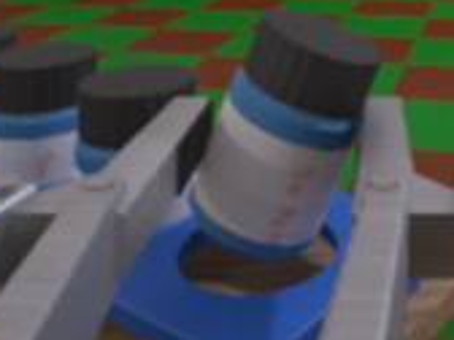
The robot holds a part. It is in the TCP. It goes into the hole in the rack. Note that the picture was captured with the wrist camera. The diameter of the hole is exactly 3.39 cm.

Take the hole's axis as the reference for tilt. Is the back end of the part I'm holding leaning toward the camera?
Yes.
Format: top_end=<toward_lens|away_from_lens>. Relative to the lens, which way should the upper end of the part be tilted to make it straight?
top_end=away_from_lens
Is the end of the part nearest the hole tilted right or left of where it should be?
left
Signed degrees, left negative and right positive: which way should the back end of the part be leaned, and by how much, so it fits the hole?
-21°
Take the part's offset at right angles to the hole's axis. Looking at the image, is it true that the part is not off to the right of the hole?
Yes
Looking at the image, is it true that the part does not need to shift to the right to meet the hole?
No
